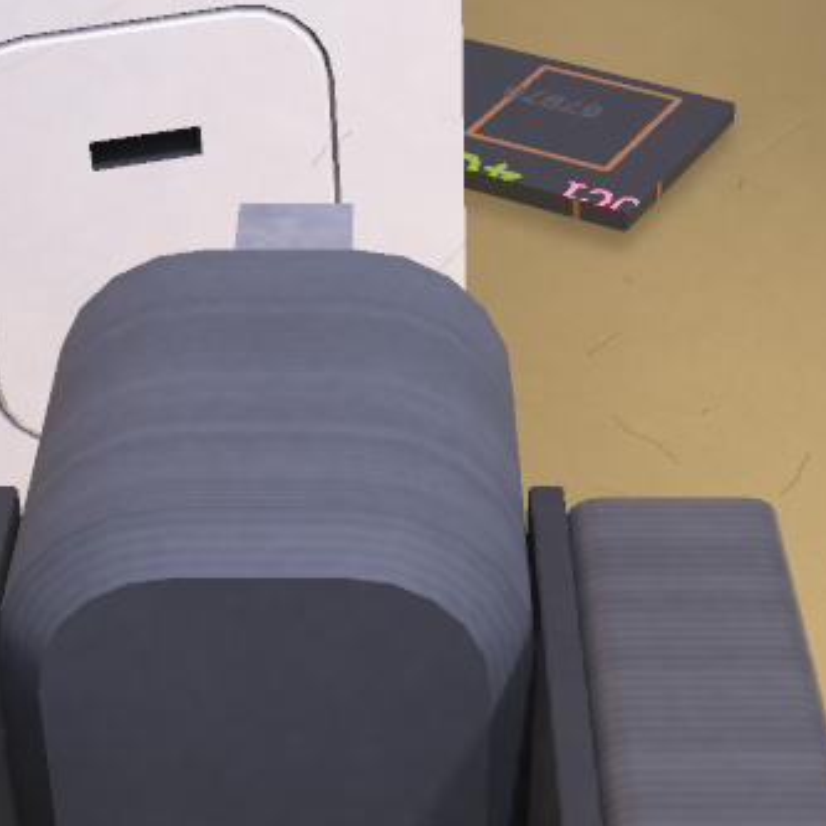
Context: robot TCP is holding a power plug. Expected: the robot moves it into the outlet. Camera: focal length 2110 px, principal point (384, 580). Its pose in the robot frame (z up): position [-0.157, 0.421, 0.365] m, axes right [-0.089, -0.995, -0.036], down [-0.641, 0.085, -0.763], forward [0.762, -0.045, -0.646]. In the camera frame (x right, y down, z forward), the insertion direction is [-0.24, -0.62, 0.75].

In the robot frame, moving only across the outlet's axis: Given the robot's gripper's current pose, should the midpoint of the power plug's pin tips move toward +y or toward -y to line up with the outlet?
+y
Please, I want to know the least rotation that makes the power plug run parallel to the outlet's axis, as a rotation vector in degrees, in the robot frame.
[0, -2, 14]
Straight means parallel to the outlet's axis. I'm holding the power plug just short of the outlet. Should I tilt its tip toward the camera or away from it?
Toward the camera.
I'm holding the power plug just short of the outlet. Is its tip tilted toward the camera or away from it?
Away from the camera.
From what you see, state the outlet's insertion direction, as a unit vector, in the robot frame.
[0.99, 0.16, 0.00]
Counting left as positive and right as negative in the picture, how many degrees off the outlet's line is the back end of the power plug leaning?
13°
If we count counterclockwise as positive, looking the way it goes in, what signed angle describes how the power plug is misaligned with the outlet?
-2°
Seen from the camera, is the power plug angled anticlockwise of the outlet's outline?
No
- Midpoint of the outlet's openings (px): (157, 240)
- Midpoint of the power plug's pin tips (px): (299, 310)
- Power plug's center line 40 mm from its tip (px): (270, 789)
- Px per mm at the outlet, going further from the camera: 14.1
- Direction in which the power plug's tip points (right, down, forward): [0.00, -0.61, 0.79]
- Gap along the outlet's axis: 12 mm
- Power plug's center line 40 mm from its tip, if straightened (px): (496, 792)
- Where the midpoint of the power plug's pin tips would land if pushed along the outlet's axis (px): (257, 206)
